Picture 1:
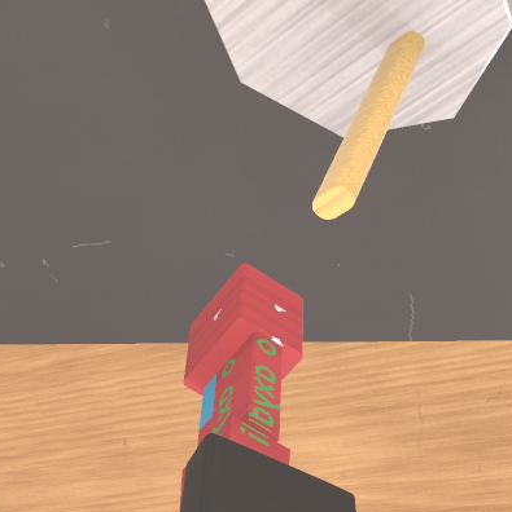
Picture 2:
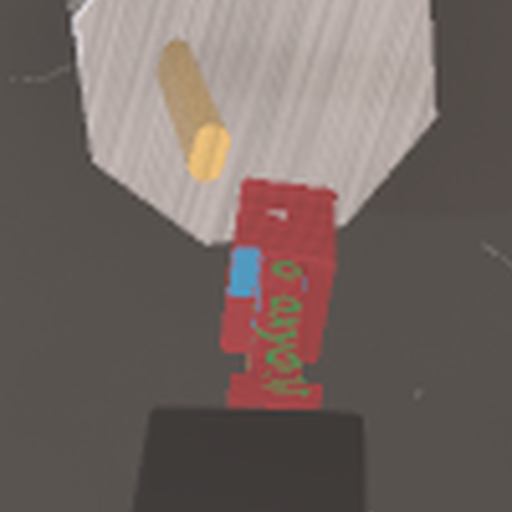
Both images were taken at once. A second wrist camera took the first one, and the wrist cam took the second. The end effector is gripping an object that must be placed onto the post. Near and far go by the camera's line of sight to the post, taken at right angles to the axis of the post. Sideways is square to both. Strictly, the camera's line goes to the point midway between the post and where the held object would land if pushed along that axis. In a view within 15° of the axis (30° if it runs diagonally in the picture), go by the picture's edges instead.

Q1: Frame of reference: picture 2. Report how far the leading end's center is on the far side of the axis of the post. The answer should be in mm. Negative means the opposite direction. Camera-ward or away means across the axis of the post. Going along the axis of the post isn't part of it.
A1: +1.7

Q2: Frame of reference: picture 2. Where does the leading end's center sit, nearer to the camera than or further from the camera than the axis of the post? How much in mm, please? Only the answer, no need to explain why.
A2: Further, 1.7 mm

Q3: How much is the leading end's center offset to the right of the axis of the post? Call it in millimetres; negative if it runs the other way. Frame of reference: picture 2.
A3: +3.5

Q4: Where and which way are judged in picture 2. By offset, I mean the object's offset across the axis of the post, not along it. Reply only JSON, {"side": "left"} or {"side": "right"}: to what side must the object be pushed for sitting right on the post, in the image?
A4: {"side": "left"}

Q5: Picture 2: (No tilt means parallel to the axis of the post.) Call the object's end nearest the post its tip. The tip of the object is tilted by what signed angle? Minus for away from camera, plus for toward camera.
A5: +10°

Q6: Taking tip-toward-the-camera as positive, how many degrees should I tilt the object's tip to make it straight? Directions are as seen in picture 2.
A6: -10 degrees

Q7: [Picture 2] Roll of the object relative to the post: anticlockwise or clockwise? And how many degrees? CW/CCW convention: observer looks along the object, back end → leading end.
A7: Anticlockwise, 10°

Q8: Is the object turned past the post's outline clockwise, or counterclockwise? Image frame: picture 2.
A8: counterclockwise

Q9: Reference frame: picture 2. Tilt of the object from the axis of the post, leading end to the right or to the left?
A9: Right

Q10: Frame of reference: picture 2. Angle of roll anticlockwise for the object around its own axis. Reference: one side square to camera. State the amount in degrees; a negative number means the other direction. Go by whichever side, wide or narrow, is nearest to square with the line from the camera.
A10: -5
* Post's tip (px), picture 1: (333, 203)
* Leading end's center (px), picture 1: (246, 312)
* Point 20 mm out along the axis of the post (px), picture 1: (288, 298)
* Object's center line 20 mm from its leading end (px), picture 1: (239, 415)
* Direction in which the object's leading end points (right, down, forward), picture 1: [0.05, -0.59, 0.81]
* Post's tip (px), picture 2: (209, 153)
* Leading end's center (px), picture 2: (281, 233)
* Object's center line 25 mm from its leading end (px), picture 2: (270, 402)
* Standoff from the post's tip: 26.1 mm
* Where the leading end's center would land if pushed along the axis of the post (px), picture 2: (245, 154)
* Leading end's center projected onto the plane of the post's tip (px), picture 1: (309, 186)

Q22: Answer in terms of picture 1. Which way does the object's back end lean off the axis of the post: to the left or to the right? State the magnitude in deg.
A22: Right, 12°

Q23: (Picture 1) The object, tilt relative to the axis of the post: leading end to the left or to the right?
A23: Left
